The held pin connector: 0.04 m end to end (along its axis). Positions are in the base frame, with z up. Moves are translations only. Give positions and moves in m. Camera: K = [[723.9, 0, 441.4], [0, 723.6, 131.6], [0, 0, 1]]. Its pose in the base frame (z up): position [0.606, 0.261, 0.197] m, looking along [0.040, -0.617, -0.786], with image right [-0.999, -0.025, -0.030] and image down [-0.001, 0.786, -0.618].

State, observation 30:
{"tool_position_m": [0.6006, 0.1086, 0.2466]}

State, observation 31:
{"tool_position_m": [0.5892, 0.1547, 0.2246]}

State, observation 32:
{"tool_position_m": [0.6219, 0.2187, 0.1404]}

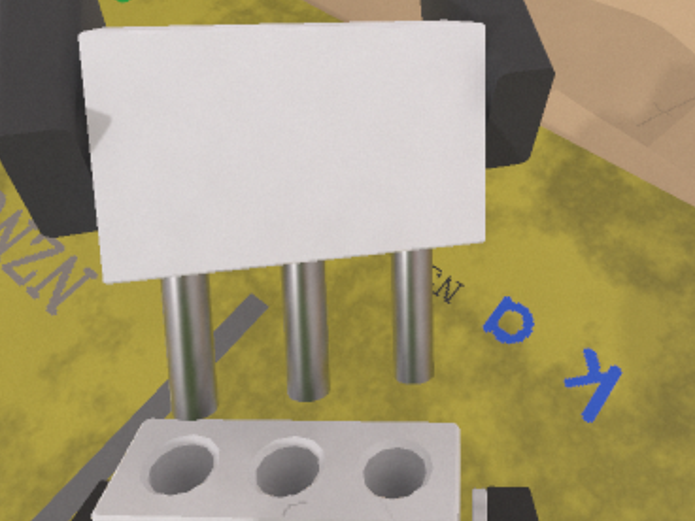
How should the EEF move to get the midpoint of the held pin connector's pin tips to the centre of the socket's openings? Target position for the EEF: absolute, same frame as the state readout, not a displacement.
[0.6244, 0.2253, 0.1352]
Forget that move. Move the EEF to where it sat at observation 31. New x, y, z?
[0.5892, 0.1547, 0.2246]
